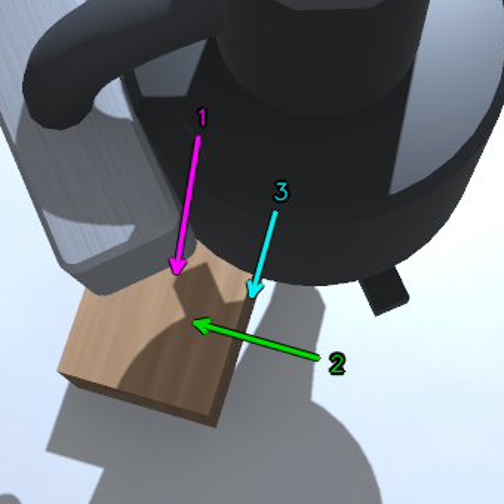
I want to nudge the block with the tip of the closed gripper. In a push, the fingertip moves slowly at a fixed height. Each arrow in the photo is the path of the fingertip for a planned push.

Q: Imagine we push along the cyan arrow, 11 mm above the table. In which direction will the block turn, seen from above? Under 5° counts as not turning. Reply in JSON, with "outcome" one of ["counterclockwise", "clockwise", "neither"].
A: {"outcome": "clockwise"}
